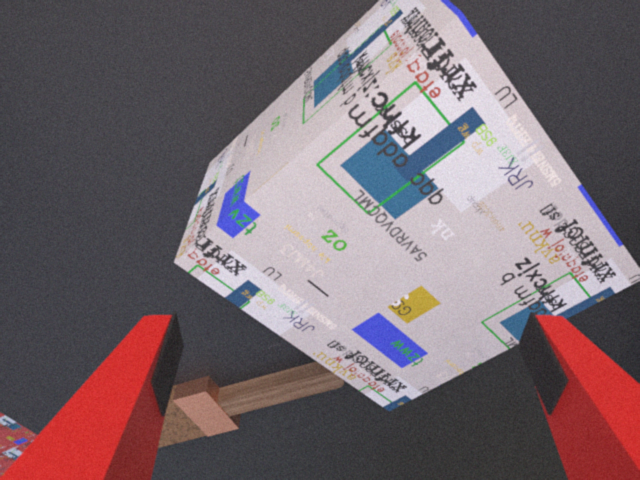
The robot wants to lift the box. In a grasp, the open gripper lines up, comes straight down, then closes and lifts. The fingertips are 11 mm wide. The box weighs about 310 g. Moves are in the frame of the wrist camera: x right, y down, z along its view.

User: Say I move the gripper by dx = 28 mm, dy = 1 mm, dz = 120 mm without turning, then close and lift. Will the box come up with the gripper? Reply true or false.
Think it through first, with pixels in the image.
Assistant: Open fingertips: (311, 285) and (476, 285)
Their height above the table: 45 mm
Way in: a finger hits the box at (495, 346).
Answer: false

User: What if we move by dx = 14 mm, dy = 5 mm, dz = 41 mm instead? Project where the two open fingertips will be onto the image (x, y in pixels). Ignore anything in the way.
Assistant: (262, 319) and (512, 319)

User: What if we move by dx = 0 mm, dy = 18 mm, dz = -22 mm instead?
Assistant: (145, 450) and (573, 448)

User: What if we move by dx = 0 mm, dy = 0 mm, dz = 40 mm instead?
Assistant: (217, 305) and (469, 305)

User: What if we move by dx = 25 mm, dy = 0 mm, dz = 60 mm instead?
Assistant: (299, 297) and (521, 297)

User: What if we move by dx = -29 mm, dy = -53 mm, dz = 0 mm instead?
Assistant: (51, 98) and (396, 101)

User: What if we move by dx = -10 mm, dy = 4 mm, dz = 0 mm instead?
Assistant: (135, 348) and (479, 348)
